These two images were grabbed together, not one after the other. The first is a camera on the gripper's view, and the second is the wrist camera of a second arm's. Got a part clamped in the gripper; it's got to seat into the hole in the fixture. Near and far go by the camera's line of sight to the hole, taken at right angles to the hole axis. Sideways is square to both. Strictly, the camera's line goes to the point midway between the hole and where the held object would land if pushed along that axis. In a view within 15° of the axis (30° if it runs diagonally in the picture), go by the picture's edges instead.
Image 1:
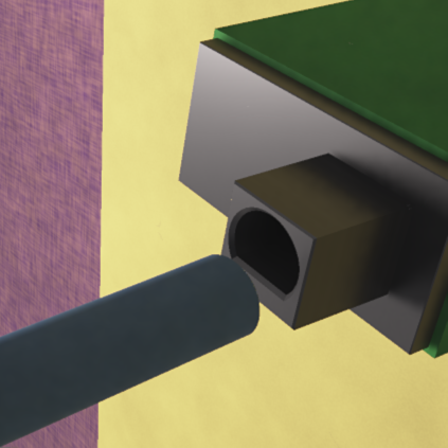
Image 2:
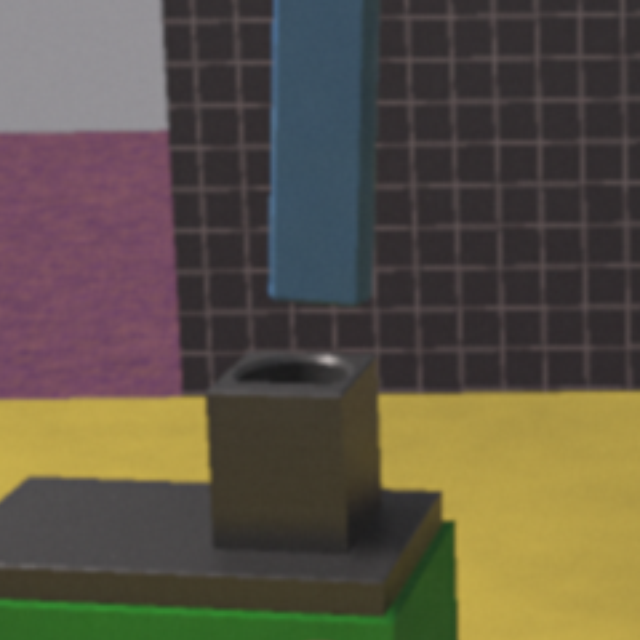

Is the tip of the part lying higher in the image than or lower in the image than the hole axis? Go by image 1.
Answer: Lower
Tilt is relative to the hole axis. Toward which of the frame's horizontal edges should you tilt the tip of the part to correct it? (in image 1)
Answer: Toward the bottom edge
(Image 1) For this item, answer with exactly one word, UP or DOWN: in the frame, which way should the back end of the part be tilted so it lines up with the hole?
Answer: UP
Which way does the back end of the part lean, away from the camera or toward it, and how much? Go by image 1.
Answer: Toward the camera, 2 degrees.
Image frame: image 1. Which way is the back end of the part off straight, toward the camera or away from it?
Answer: Toward the camera, by 2°.
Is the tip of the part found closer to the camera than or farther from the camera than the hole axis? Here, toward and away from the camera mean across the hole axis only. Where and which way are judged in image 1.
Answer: Closer
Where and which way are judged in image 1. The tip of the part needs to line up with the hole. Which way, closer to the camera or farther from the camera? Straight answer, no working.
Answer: Farther
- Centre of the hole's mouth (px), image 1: (262, 254)
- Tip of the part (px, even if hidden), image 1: (230, 294)
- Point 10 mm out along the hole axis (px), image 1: (221, 268)
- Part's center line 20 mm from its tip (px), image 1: (145, 329)
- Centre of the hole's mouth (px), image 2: (293, 372)
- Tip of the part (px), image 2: (321, 297)
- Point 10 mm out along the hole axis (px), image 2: (290, 309)
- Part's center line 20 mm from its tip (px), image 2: (323, 169)
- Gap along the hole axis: 12.4 mm
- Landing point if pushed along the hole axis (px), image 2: (324, 375)
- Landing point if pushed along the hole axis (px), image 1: (281, 276)
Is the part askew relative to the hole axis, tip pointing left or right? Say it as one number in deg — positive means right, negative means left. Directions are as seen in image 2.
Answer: -3
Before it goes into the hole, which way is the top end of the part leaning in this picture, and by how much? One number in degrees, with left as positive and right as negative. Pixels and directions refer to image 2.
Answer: -3°
